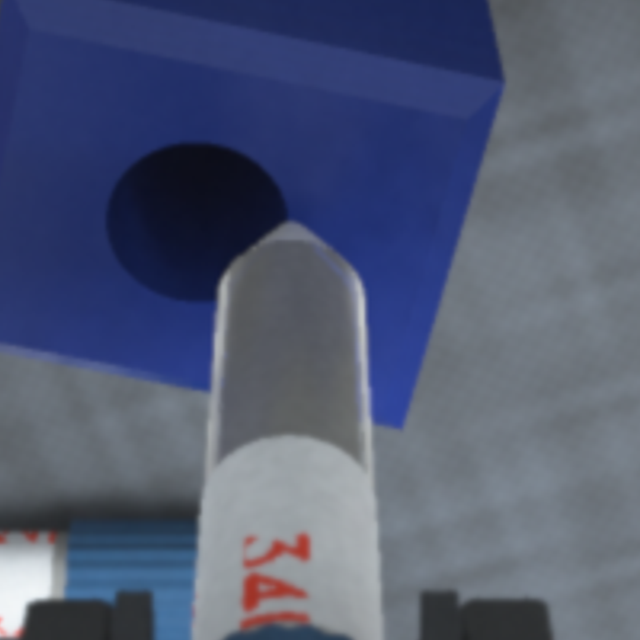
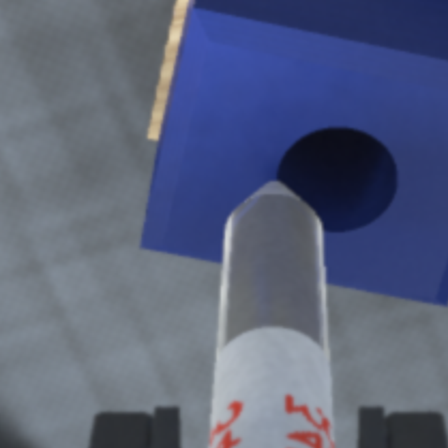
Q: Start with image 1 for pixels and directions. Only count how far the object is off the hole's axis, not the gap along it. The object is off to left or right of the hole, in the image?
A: Right
